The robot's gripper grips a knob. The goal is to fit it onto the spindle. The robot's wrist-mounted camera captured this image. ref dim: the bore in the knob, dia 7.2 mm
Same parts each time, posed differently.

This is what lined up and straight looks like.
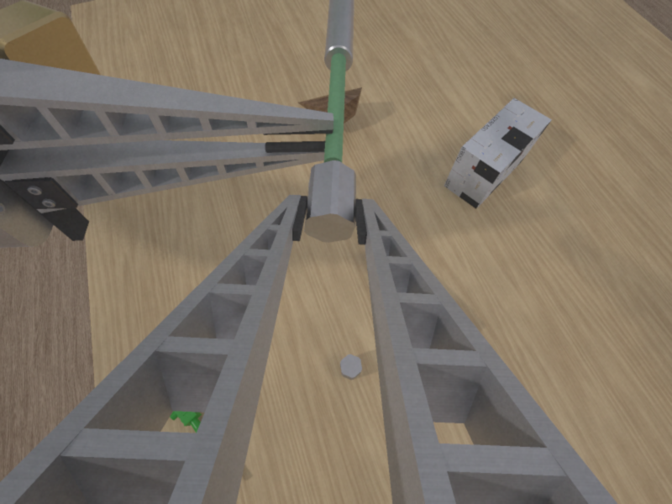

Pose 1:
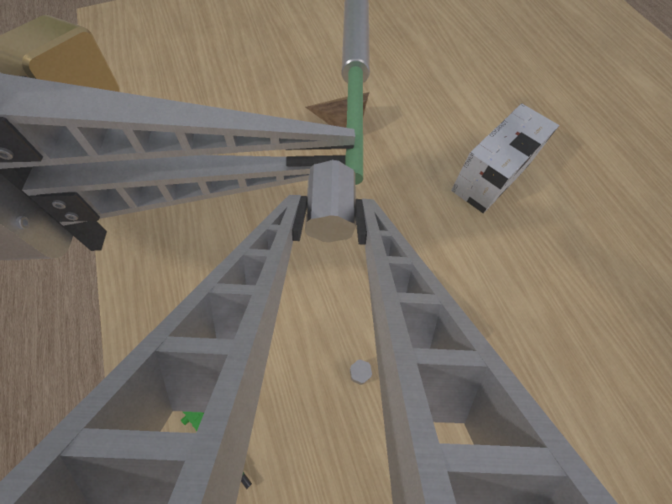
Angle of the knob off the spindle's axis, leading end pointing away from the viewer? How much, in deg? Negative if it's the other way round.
-2
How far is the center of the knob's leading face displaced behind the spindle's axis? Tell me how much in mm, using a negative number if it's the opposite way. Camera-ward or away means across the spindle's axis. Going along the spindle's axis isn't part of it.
-4.5

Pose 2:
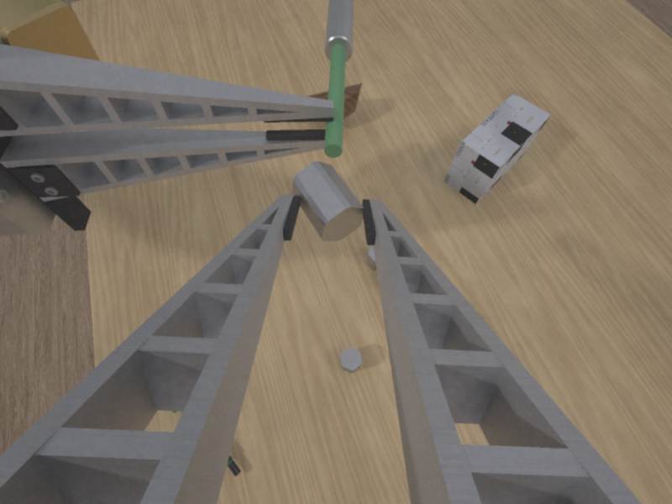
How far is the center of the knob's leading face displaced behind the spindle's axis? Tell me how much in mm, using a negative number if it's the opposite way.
2.0

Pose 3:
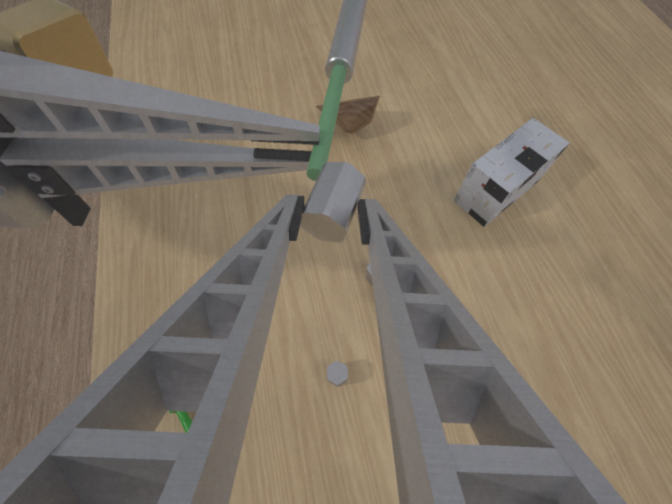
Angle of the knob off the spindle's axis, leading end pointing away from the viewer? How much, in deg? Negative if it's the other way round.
-4
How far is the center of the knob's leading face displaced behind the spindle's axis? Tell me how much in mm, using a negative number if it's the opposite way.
-5.1
